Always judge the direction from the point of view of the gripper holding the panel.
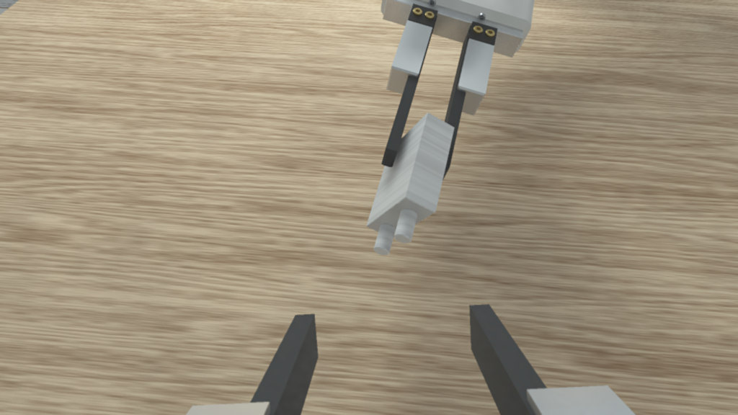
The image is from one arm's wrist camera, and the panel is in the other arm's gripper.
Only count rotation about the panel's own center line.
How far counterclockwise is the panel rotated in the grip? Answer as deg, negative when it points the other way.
18

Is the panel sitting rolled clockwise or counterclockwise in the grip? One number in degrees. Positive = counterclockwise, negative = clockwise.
18

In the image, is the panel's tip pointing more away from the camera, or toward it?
toward
